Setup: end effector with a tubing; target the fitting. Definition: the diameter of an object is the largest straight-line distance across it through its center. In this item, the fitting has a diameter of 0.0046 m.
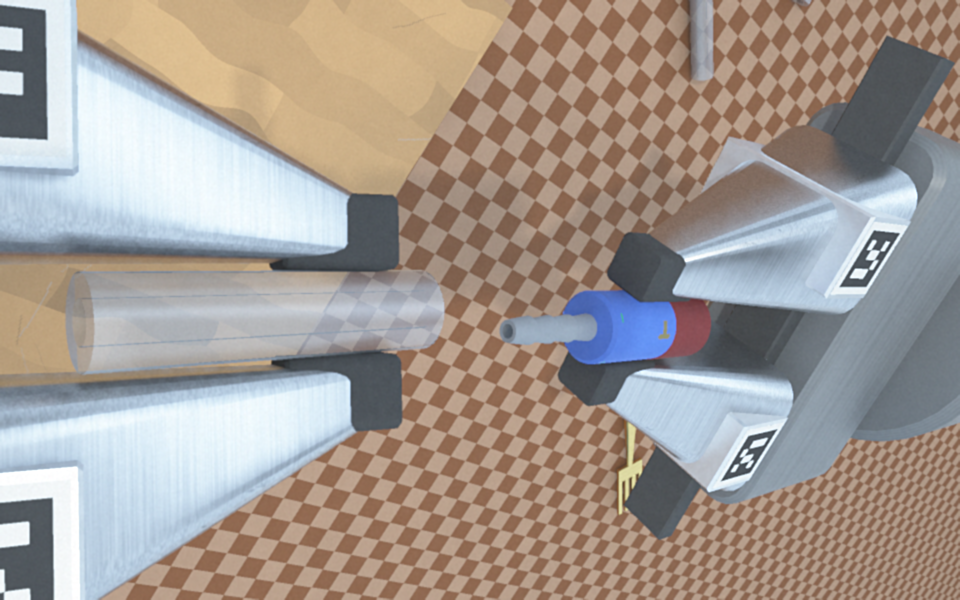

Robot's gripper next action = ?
Swing the tubing's rear end 4° toward the viewer, pivoting on its leading end. Shift the tubing 3.6 mm toward the bottom of the picture and 4.2 mm away from the viewer. Then slide it straight on.

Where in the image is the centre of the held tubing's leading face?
(421, 309)

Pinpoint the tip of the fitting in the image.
(507, 331)

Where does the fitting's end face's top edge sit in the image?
(507, 319)

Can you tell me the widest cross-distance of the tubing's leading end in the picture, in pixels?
78 px

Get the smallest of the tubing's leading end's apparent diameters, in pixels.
46 px

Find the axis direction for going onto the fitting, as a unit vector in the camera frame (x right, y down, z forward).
[0.73, -0.01, 0.69]

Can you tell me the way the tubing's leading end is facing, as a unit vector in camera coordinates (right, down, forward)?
[0.77, -0.03, 0.64]

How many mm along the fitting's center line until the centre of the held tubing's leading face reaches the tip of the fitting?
20.1 mm

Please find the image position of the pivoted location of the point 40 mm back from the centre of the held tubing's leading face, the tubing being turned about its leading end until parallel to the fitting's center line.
(114, 316)

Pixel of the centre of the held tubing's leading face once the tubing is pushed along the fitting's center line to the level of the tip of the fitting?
(526, 306)
